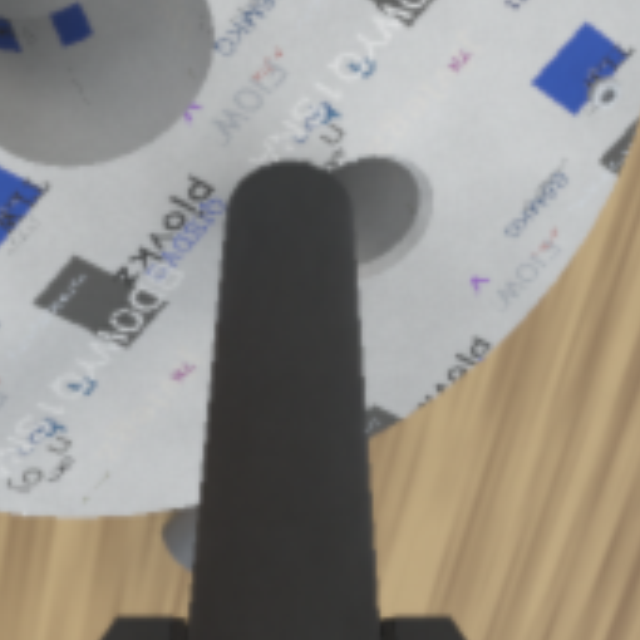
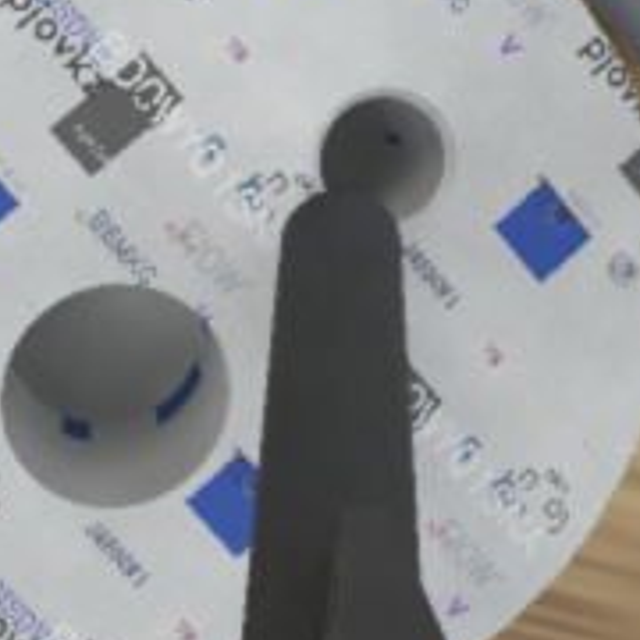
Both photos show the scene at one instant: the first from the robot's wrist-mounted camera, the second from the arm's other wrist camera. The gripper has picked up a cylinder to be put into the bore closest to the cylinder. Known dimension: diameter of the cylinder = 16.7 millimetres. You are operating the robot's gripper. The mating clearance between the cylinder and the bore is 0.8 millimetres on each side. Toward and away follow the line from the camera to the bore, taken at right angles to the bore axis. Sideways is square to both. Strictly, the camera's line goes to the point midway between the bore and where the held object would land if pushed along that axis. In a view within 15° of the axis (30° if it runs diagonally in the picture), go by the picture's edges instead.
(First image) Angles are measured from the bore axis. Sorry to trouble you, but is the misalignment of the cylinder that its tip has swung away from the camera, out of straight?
Yes

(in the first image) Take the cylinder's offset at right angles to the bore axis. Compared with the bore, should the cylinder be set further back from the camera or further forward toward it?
Further back

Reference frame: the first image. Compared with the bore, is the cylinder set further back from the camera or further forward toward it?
Further forward

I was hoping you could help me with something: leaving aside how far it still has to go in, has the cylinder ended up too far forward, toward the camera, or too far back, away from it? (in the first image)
forward

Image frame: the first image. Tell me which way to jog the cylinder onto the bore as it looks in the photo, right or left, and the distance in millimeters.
Right, 8.1 millimeters

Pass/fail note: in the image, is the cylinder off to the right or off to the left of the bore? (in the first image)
Off to the left

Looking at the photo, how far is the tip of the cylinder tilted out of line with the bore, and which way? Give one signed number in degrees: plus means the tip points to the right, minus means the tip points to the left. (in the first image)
14°

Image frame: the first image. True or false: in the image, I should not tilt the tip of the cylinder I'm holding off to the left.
False

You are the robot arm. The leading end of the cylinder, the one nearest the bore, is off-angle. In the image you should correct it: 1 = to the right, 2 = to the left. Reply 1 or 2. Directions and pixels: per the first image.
2
